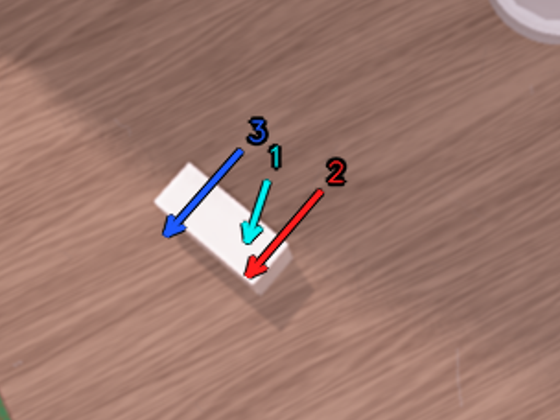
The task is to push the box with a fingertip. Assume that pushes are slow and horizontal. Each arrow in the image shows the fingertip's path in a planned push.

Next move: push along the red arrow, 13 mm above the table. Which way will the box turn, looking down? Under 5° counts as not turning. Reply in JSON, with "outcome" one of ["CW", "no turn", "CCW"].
{"outcome": "CW"}
